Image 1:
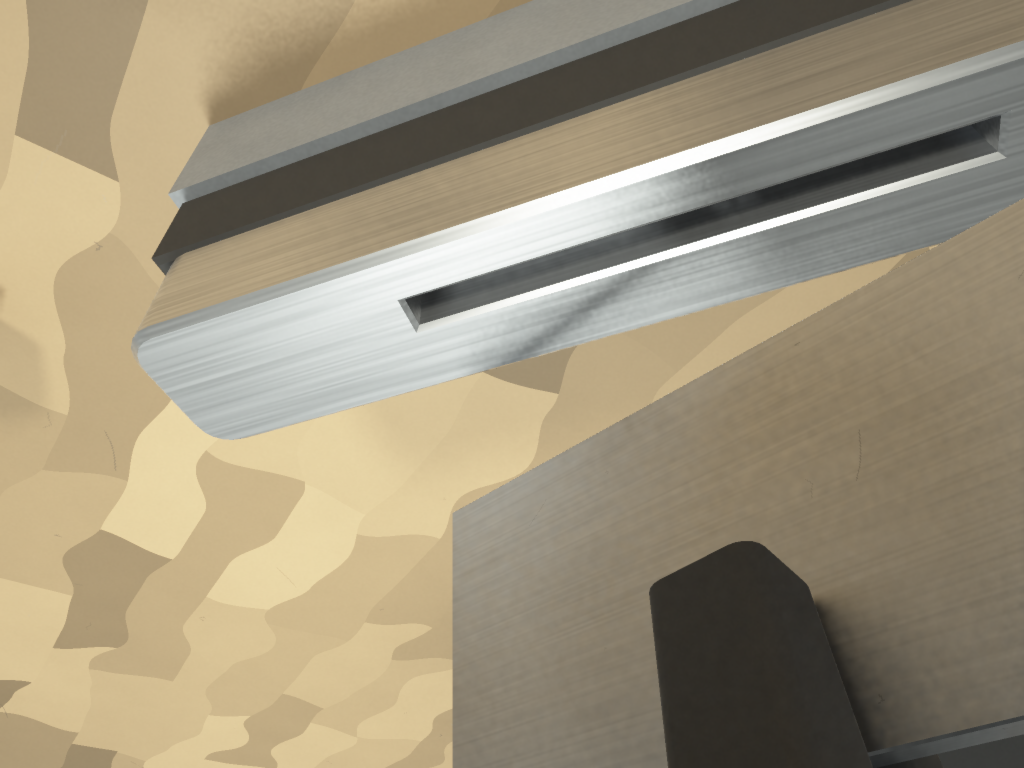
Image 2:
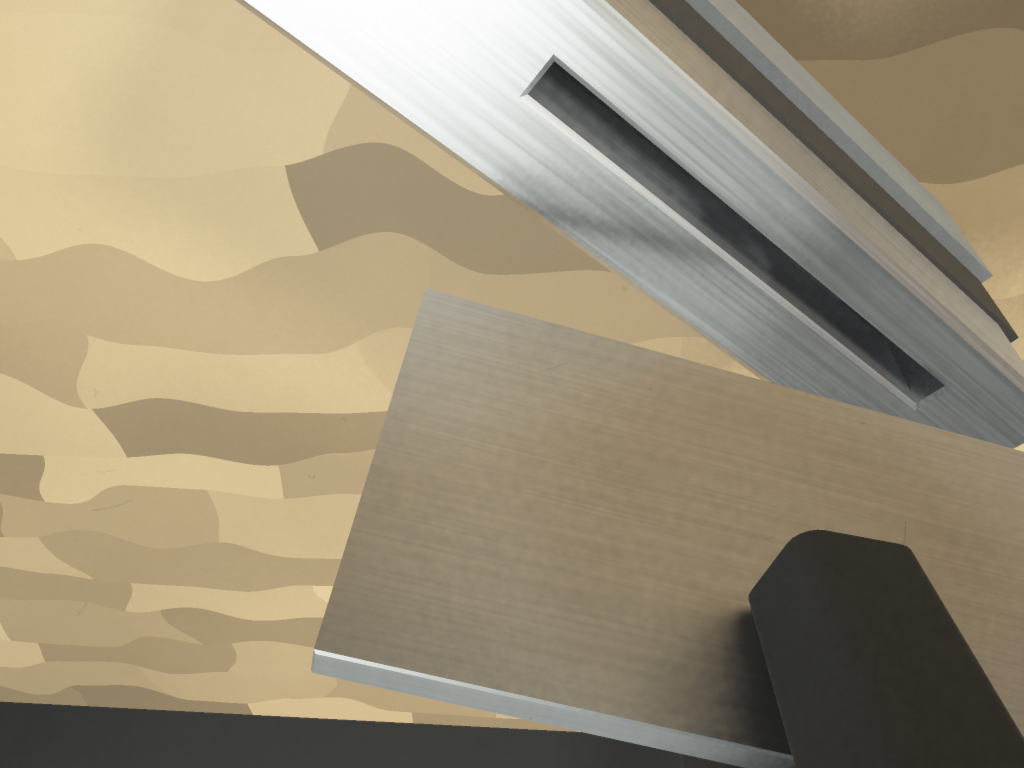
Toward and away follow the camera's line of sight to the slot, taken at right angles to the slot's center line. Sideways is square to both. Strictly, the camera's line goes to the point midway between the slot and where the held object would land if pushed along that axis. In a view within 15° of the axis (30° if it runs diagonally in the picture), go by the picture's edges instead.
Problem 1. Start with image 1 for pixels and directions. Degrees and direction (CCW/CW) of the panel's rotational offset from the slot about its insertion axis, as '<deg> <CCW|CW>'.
23 CCW

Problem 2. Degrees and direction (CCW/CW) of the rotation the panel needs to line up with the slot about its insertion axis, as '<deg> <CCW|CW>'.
23 CW

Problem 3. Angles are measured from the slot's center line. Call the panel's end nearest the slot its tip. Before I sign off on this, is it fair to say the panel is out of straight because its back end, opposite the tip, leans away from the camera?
Yes

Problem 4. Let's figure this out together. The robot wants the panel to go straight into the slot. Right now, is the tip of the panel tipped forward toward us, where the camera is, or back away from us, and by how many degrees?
Forward toward us, 6 degrees.

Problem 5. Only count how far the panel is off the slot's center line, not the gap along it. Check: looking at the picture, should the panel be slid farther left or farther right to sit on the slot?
Farther right

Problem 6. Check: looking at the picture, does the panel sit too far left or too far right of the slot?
Too far left

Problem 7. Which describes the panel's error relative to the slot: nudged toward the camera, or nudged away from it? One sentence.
It's nudged away from the camera.

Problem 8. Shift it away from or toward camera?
Toward
